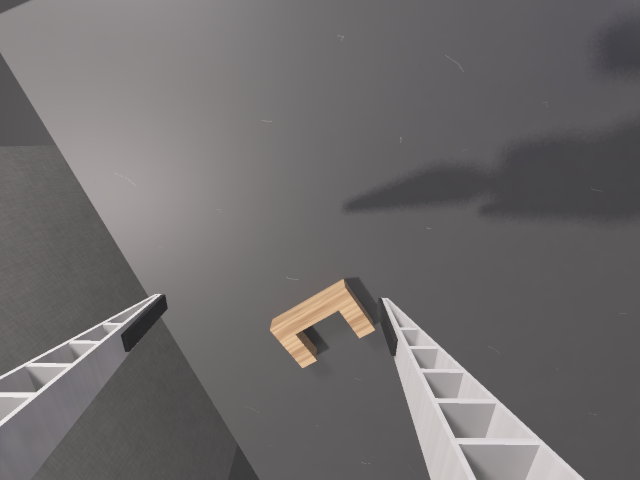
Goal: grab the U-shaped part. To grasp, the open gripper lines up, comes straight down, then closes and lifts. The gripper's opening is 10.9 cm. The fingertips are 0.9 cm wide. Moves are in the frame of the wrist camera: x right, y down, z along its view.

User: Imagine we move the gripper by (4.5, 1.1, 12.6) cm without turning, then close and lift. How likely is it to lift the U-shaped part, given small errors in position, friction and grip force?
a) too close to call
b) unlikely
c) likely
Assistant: b

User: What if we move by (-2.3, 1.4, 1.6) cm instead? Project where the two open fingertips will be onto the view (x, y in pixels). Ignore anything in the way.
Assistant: (141, 320) and (331, 323)

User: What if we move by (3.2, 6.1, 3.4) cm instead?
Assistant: (246, 385) and (416, 388)

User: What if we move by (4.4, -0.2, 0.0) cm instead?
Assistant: (251, 298) and (461, 301)

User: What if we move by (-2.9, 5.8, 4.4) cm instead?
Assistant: (158, 372) and (320, 374)
